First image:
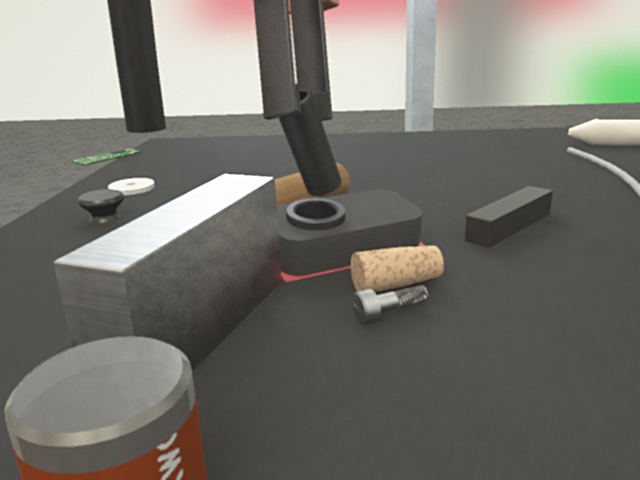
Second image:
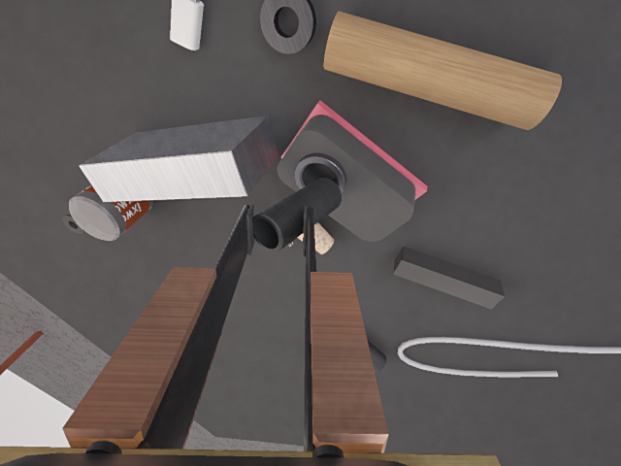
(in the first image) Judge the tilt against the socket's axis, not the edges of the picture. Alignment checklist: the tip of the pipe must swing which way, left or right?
left

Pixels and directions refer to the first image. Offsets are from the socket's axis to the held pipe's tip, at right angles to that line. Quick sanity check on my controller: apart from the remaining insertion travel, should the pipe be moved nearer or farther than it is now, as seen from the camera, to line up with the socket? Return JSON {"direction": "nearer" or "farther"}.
{"direction": "nearer"}

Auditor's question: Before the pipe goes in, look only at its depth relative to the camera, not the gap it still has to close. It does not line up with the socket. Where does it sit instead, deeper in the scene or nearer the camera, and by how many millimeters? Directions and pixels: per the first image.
Deeper in the scene, 7.3 mm

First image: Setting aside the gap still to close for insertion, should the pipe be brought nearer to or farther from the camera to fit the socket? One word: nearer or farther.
nearer

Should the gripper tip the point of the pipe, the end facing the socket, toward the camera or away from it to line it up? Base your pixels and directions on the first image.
Toward the camera

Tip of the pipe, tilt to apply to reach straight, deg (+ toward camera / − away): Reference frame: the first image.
9°

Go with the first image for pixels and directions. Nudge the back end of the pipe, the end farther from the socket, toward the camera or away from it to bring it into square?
Away from it

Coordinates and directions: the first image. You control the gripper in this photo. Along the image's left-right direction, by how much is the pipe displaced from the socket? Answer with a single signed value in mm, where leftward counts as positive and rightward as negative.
-4.7 mm

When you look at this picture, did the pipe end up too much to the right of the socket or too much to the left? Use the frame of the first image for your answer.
right

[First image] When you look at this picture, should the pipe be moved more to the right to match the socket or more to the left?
left
